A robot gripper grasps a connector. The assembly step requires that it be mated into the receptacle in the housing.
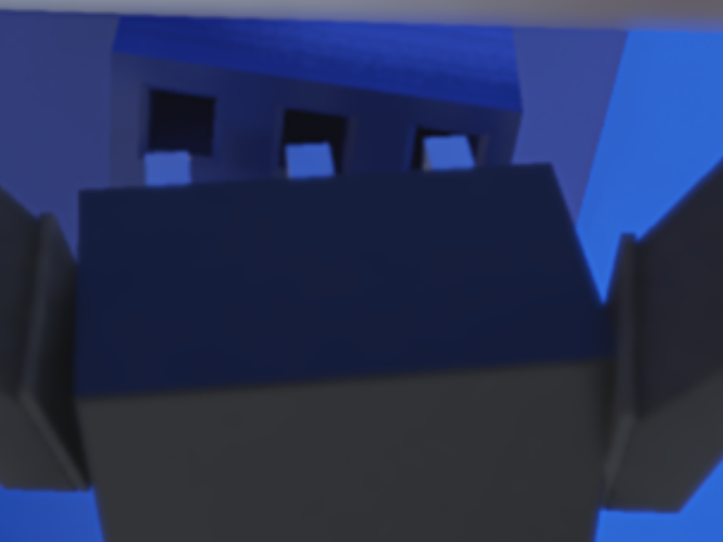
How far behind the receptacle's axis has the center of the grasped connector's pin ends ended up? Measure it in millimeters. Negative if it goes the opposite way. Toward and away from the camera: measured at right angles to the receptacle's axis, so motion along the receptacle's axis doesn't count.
-2.0
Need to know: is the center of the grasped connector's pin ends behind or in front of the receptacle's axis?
in front
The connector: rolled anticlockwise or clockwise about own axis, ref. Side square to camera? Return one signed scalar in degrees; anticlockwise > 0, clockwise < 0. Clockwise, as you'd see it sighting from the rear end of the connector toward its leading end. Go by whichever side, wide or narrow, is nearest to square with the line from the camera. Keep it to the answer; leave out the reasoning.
-6
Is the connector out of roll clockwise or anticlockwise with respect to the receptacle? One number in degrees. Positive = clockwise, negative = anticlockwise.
-8
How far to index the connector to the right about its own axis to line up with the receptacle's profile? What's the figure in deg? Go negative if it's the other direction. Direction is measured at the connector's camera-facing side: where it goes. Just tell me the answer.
+8
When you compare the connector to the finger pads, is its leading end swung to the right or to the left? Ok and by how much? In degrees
left, 10°
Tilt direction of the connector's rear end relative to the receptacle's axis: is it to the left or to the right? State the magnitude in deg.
right, 7°
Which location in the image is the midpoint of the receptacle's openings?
(306, 204)
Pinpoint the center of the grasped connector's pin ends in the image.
(310, 224)
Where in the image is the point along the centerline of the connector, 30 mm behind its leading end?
(345, 442)
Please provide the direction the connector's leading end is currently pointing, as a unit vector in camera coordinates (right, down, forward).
[-0.14, -0.74, 0.66]
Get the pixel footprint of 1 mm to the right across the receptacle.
10.7
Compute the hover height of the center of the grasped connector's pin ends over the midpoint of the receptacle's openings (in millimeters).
6.5 mm
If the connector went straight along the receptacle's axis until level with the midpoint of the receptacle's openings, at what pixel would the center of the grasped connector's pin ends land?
(312, 186)
